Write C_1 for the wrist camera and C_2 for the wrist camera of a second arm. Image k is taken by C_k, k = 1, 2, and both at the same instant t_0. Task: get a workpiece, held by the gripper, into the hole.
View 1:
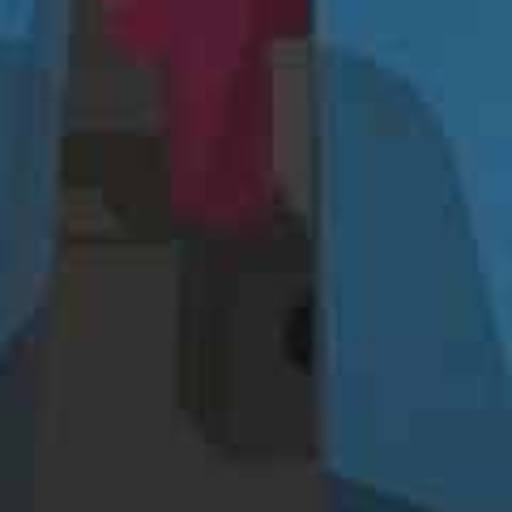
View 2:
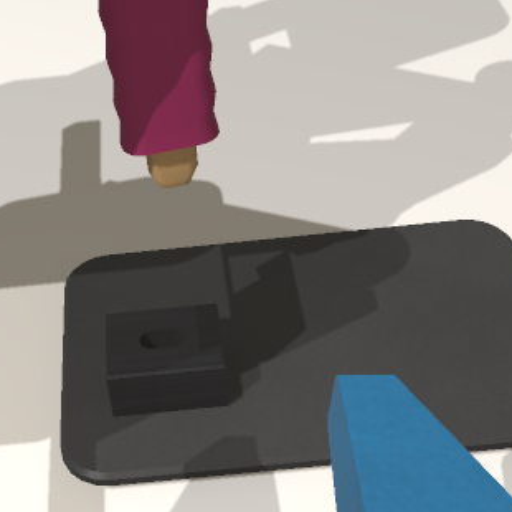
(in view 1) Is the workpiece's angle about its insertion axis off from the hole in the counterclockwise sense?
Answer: Yes.

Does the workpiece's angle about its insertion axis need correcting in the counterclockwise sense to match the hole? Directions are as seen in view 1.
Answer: No.

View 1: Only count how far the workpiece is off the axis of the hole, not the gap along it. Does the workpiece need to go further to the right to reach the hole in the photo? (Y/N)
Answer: Y

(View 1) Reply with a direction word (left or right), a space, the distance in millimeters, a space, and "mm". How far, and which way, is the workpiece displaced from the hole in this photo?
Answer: left 7.8 mm

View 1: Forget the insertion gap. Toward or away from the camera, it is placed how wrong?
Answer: Too far away from the camera

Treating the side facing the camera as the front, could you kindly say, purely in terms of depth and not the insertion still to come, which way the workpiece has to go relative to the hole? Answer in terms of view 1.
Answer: Toward the front

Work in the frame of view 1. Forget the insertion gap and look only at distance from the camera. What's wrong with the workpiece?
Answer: Too far from the camera.
